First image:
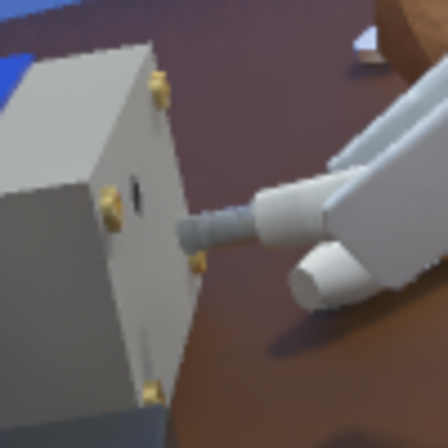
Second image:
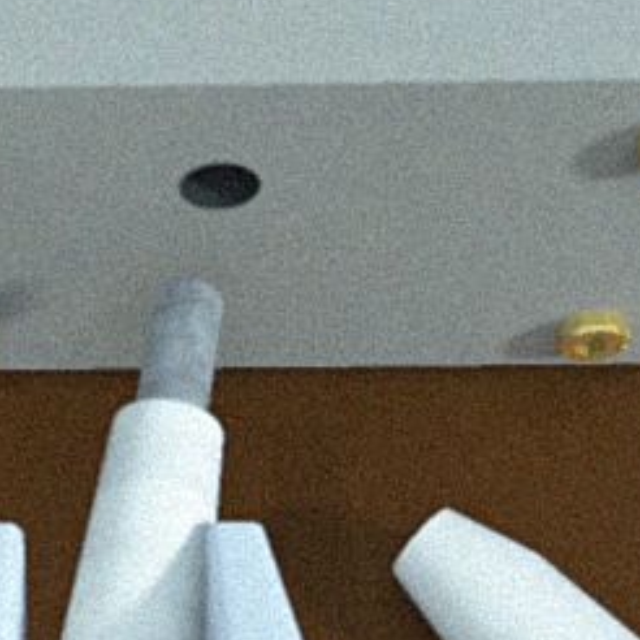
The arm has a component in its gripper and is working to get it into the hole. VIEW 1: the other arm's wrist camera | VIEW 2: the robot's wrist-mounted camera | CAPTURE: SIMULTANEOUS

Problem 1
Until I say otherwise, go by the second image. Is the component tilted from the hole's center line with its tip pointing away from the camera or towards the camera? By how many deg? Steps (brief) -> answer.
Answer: If it were straight, the component would be seen about 59° from end-on
It's seen about 54° from end-on
Its back end leans 59 - 54 = 5° towards the camera, so its tip points away from the camera
Answer: Away, 5 deg
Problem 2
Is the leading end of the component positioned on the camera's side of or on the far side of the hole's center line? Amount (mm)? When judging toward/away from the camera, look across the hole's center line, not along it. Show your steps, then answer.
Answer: The second image: tip at [188, 299], hole at [219, 186]
The first image: tip at [184, 237], hole at [136, 196]
Let g be the gap along the axis, d the offset away from the second image's camera, and s the offset to the right in the second image
s ≈ -2.3 mm
In the second image it looks 7.2 mm out along the axis: 0.83 g + 0.56 d + 0.01 s = 7.2
In the first image it looks 5.8 mm across the axis (down is positive): 0.93 d - 0.36 s = 5.8
Solving: g = 5.1 mm, d = 5.3 mm
Answer: Far side, 5.3 mm
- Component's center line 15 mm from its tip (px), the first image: [300, 214]
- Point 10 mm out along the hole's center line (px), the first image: [215, 183]
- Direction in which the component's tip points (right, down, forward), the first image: [-0.90, 0.23, 0.38]
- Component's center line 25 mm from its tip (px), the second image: [136, 629]
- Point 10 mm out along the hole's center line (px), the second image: [223, 321]
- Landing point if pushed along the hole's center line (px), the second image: [187, 233]
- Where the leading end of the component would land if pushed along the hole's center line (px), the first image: [143, 243]
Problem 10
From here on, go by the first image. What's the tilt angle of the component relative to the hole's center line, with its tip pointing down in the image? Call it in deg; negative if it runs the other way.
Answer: +2
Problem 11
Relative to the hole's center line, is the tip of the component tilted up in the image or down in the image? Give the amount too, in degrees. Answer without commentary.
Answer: Down, 2 deg
